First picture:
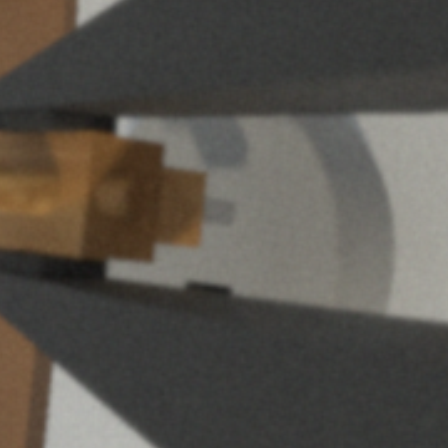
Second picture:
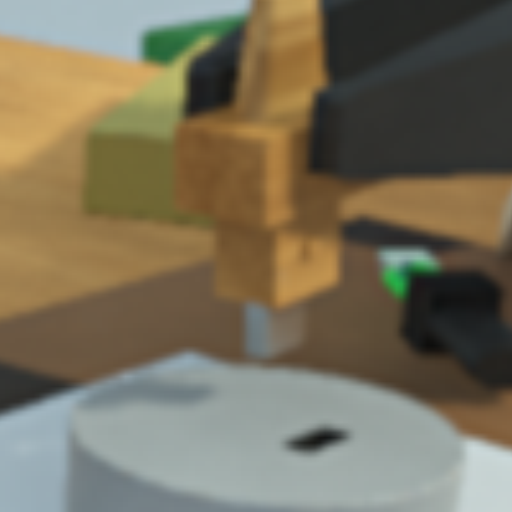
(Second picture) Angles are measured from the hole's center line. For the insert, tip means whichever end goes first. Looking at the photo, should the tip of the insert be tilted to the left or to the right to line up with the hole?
To the left.
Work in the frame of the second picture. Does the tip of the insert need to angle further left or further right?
Further left
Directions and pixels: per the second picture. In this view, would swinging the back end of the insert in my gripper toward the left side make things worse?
Yes
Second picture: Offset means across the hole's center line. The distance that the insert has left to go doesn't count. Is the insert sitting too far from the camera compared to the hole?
Yes
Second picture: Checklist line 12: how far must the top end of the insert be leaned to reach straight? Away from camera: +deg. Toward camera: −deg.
2°
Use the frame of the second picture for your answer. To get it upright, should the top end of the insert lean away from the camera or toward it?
away
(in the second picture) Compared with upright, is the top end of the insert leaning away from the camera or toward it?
toward
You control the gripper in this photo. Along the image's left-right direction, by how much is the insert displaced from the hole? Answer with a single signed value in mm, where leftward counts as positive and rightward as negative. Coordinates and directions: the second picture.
+6.7 mm
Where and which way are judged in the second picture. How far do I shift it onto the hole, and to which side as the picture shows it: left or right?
6.7 mm to the right
